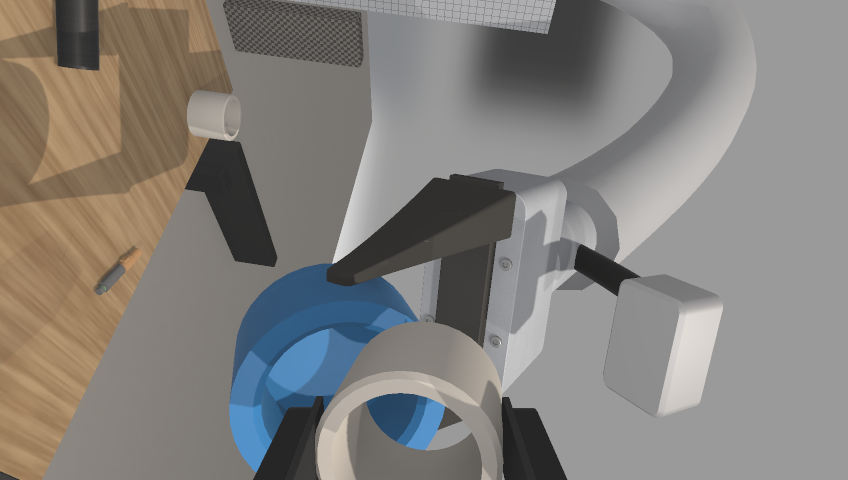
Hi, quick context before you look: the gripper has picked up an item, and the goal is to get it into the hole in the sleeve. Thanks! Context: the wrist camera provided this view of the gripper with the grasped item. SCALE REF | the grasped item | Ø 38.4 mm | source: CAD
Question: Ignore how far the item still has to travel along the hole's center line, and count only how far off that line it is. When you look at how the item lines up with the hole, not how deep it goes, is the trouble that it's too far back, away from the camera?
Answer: No

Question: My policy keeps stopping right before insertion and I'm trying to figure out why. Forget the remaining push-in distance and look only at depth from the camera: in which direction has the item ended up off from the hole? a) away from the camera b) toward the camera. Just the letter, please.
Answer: b

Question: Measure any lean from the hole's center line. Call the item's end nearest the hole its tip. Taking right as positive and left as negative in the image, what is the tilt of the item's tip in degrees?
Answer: 20°

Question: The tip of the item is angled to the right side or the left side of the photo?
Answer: It is angled to the right side.

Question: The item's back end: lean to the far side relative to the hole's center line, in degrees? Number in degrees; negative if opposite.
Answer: -10

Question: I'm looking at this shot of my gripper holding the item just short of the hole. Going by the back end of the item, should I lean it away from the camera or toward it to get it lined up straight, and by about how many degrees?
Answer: Away from the camera, 10°
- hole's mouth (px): [343, 403]
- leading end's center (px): [424, 394]
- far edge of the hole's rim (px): [369, 465]
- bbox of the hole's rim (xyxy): [261, 329, 420, 473]
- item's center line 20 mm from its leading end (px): [413, 436]
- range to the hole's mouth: 16.2 cm
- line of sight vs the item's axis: 27 degrees
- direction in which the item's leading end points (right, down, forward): [0.12, -0.19, 0.97]
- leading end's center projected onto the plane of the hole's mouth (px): [410, 369]
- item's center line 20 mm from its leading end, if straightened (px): [448, 440]
